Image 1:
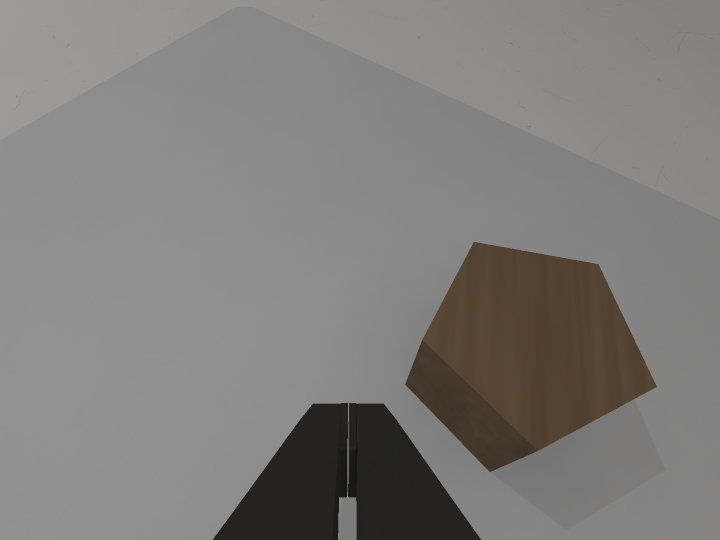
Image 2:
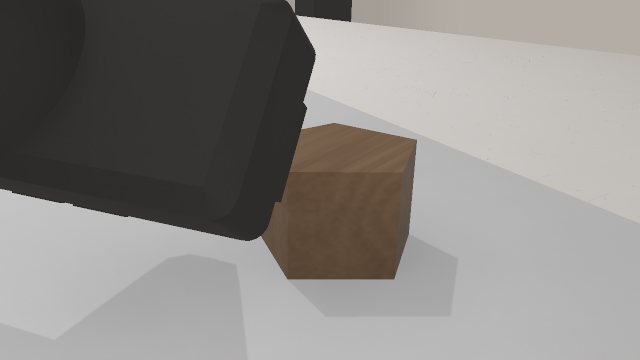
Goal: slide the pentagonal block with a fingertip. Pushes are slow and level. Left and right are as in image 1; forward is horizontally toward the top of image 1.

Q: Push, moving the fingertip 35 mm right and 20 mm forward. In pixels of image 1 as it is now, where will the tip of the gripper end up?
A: (481, 348)

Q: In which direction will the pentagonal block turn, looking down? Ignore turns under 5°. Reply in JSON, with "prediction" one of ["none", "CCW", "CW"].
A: {"prediction": "CW"}
